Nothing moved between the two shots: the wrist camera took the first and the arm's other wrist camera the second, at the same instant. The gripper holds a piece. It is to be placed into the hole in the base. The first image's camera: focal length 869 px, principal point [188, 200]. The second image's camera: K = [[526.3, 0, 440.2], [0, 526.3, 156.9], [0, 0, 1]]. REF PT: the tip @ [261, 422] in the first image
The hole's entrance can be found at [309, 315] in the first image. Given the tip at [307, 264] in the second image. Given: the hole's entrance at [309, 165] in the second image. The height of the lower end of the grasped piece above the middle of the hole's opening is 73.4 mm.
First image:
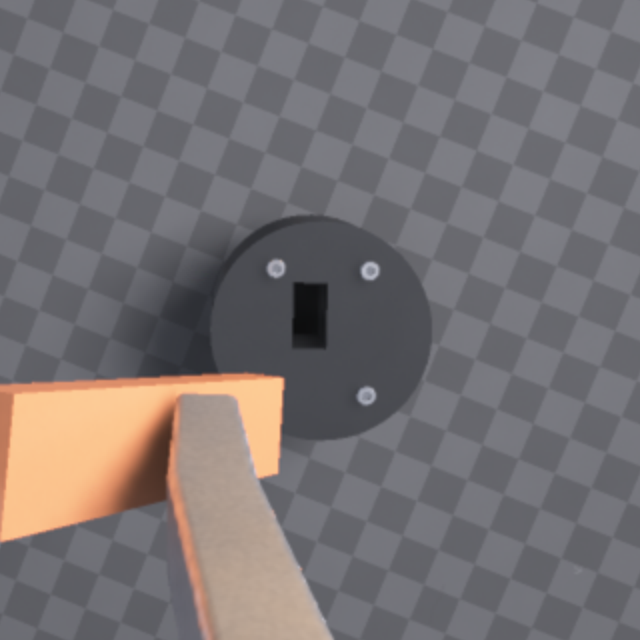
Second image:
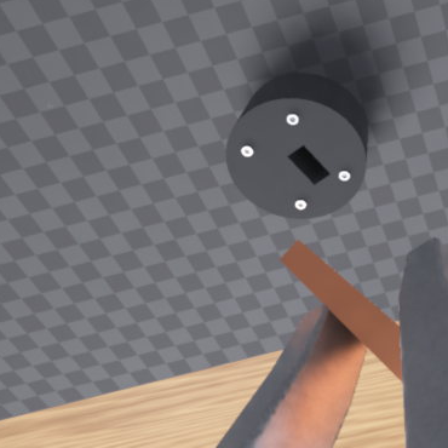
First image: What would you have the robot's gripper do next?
Tilt the piece's back end 32° right and 10° down in the image, pivoting on its tip. Move the piece 15 mm right and 4 mm up in the image. Then push it straight in.
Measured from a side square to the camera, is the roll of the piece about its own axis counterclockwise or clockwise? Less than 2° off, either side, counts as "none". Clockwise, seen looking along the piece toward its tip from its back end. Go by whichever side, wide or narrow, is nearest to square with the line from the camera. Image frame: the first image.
Clockwise
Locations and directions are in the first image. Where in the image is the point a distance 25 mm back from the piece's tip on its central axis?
[166, 435]
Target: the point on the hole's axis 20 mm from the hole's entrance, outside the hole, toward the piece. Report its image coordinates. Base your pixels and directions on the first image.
[319, 332]
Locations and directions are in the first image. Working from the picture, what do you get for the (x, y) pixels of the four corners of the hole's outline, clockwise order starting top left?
[293, 282], [328, 283], [326, 349], [291, 348]
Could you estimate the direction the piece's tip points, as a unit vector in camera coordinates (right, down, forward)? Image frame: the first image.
[0.56, 0.14, 0.82]
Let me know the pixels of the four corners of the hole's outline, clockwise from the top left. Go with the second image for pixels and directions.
[286, 156], [303, 144], [330, 174], [314, 185]
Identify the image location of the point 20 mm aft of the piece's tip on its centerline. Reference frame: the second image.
[344, 298]
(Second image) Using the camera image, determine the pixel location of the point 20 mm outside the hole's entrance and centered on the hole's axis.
[302, 192]
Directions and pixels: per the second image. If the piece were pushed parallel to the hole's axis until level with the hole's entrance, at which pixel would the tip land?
[332, 137]
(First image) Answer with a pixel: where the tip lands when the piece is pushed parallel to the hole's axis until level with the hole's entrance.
[247, 330]
